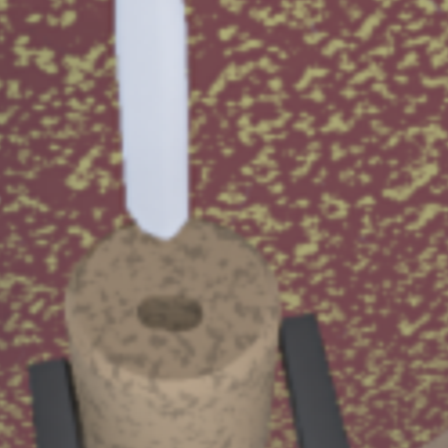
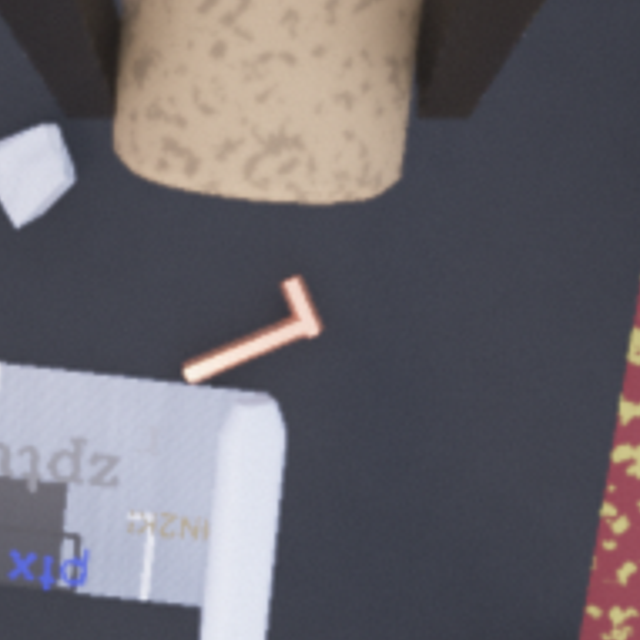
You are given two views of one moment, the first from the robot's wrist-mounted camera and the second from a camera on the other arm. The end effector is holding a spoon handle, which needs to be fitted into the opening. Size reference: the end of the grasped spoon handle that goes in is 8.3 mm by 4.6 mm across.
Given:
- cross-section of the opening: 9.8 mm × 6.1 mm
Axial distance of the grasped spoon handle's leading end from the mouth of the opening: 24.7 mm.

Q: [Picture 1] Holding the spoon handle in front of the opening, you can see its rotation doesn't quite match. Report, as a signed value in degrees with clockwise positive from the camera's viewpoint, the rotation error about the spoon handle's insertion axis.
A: +22.4 degrees
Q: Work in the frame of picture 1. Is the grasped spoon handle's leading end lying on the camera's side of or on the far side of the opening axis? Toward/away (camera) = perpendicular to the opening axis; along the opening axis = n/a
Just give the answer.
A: Camera's side
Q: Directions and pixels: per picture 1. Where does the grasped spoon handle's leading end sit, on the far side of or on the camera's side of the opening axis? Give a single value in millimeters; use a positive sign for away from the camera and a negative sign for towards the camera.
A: -2.7
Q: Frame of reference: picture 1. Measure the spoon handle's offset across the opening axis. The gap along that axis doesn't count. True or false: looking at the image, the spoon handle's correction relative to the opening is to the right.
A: True
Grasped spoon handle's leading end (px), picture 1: x=158, y=226
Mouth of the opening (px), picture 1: x=170, y=312
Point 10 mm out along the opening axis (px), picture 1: x=169, y=273
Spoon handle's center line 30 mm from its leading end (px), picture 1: x=151, y=66
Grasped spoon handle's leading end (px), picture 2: x=255, y=401
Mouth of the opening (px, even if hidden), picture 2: x=262, y=180
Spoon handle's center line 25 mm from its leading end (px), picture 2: x=236, y=597
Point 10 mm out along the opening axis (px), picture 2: x=253, y=268
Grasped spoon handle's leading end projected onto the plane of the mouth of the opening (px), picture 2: x=277, y=185
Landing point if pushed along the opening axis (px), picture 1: x=161, y=328
